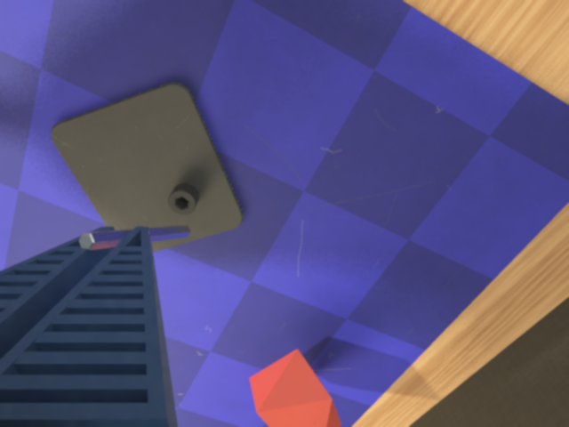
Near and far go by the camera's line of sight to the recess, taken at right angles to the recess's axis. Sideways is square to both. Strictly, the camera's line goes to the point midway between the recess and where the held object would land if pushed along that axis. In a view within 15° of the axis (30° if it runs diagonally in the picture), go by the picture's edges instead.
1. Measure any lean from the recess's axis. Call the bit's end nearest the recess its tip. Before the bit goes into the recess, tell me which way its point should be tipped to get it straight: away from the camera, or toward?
Toward
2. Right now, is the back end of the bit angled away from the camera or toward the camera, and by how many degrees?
Toward the camera, 17.1 degrees
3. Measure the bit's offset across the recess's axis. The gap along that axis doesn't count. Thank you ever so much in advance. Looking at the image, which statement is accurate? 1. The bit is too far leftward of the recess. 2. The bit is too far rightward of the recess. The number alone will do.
2
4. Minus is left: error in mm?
6 mm
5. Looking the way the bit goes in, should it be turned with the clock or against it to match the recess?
Against it
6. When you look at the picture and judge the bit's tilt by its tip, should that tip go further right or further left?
The tip should go further left.
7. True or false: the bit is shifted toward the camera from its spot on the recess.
False
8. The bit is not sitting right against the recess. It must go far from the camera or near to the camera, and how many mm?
Near to the camera, by 5 mm.
